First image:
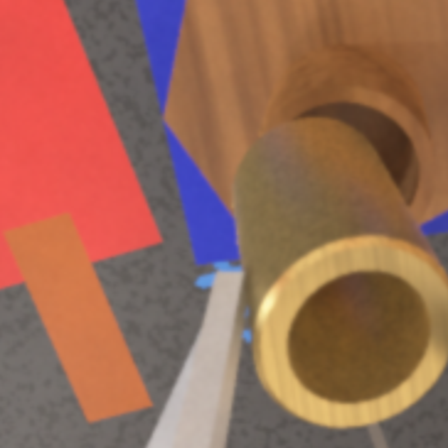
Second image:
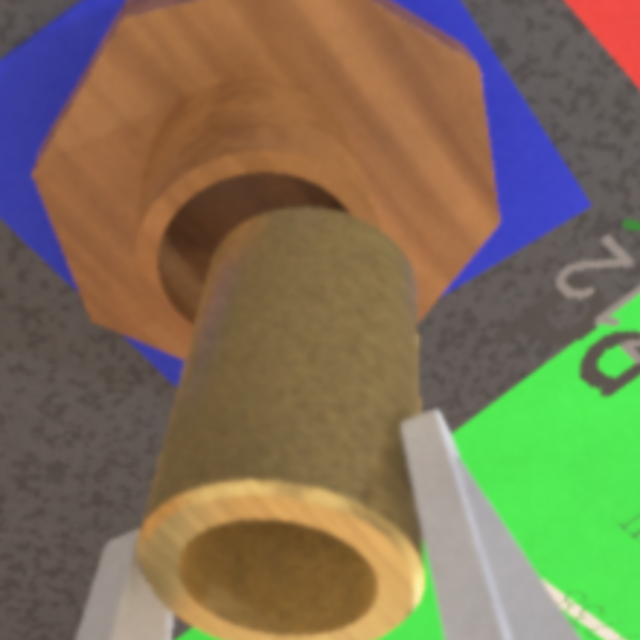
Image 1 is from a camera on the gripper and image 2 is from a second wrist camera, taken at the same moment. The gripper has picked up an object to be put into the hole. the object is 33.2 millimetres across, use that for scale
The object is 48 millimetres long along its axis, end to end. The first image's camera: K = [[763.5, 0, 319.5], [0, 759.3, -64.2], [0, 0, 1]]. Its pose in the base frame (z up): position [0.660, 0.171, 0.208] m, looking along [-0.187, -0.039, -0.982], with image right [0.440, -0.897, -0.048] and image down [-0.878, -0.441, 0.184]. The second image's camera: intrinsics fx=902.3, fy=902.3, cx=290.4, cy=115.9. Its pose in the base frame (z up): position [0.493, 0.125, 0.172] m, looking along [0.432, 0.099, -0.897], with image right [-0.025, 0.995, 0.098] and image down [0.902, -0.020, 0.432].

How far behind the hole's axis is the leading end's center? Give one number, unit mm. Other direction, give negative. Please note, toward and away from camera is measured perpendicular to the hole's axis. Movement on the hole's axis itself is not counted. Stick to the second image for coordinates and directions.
-0.7
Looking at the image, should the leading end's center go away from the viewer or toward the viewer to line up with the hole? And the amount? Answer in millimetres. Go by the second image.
0.7 mm away
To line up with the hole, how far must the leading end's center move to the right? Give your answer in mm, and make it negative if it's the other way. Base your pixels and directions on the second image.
-7.5
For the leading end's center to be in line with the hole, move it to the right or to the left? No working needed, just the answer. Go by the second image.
Left
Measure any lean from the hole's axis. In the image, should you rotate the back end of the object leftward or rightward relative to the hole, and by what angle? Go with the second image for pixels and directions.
Rightward, 12°
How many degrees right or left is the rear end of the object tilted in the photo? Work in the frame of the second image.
12° left.
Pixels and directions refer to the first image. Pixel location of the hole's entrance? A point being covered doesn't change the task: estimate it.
(344, 172)
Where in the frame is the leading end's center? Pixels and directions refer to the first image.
(309, 189)
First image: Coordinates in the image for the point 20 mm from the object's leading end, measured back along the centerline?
(326, 240)
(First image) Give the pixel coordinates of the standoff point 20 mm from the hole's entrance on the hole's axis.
(342, 220)
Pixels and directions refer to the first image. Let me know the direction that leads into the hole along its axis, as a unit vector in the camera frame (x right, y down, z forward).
[0.05, -0.18, 0.98]
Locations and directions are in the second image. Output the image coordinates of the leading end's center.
(311, 290)
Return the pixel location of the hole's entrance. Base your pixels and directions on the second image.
(260, 261)
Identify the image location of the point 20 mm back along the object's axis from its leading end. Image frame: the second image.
(299, 389)
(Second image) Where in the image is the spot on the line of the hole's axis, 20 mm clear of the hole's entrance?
(269, 338)
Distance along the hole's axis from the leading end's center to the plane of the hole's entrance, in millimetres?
10.9 mm
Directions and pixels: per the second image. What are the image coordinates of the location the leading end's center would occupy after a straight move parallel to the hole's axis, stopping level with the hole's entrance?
(303, 251)
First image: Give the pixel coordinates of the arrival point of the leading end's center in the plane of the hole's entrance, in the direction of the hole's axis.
(312, 165)
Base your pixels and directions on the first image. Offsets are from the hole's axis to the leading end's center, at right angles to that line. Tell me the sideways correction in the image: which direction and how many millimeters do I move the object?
Right, 7.4 mm
